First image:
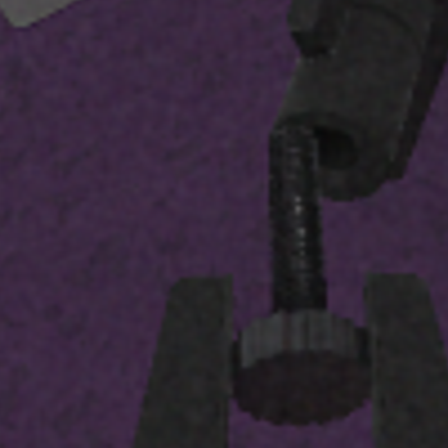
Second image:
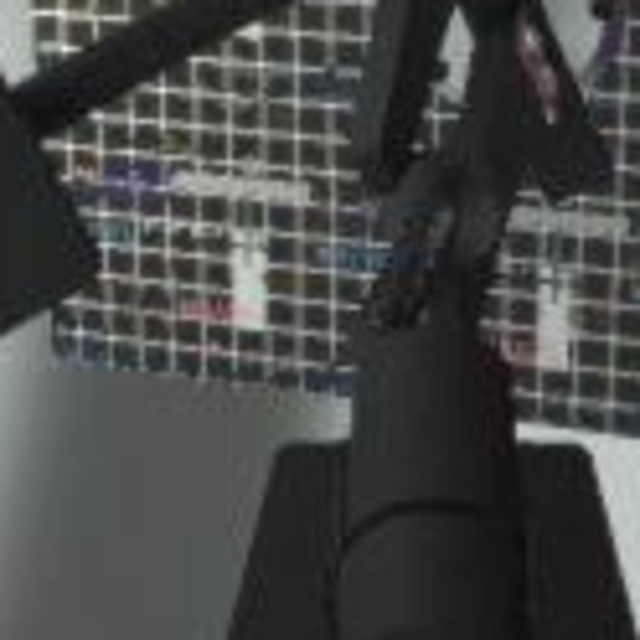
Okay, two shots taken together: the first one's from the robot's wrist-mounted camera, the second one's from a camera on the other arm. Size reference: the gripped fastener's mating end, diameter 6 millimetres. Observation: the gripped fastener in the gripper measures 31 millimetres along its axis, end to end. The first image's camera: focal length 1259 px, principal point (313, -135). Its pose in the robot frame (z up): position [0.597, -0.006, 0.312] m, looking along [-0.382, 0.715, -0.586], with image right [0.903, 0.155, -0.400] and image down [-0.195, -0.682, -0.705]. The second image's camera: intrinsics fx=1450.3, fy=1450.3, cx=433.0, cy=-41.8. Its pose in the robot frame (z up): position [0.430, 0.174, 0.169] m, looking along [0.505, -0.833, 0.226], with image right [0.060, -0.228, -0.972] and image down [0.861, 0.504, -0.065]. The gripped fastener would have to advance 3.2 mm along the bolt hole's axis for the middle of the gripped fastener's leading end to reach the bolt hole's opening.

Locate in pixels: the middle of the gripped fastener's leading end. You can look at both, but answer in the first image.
(292, 141)
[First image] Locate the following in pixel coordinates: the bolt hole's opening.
(328, 156)
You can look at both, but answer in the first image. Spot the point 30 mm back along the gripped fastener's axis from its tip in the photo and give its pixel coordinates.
(302, 380)
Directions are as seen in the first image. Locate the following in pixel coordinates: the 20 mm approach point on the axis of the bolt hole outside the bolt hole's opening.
(285, 285)
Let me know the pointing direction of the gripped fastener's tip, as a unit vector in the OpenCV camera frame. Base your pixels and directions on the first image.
[-0.04, -0.61, 0.79]
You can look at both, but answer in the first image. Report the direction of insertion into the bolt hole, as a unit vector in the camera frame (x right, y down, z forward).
[0.24, -0.50, 0.83]
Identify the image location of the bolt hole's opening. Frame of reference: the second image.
(433, 381)
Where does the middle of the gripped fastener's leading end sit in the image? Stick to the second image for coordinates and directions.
(374, 346)
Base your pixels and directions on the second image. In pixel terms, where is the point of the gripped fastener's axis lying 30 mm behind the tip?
(442, 204)
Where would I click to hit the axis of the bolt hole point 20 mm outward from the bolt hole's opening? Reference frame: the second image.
(433, 240)
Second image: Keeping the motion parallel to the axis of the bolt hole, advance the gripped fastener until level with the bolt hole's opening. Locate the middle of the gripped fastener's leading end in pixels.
(373, 371)
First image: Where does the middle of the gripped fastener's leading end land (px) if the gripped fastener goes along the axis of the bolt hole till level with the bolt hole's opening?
(299, 123)
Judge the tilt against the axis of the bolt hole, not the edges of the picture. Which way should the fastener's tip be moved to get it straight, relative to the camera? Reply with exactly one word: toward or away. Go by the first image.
away
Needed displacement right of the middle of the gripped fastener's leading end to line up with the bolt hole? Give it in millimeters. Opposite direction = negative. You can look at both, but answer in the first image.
5
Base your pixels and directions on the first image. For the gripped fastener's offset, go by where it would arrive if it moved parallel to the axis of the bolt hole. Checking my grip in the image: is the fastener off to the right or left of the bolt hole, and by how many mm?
Left, 5 mm
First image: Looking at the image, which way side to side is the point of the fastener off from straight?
Left
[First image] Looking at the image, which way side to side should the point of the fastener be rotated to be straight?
Right
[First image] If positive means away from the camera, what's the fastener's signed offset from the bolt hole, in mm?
-4 mm
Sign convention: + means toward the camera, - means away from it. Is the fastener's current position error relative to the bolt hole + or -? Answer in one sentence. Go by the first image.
The error is +.
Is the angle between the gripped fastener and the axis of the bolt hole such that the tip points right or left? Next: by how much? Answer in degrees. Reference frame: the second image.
left, 13°
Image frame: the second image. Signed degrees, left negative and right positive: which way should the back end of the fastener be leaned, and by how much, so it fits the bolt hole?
-13°
